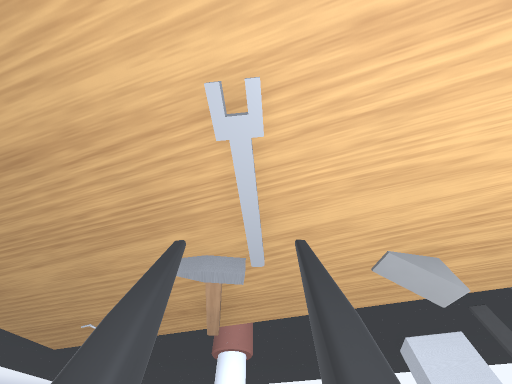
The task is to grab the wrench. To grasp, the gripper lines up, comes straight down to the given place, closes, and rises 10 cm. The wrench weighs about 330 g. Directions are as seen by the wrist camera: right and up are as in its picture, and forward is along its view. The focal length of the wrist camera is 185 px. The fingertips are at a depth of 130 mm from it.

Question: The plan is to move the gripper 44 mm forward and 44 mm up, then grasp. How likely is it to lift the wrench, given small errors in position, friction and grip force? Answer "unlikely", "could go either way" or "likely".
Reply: likely

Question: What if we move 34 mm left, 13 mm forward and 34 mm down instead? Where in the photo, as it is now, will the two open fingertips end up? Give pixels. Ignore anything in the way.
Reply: [148, 282] and [247, 281]

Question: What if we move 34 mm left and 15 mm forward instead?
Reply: [150, 237] and [248, 236]

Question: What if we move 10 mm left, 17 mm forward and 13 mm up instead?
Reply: [181, 219] and [278, 219]

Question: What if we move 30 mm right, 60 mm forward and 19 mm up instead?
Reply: [236, 208] and [311, 208]

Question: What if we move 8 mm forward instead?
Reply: [189, 239] and [292, 239]

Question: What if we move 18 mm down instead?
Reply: [185, 267] and [295, 266]

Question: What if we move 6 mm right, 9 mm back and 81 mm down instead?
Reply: [190, 370] and [307, 369]
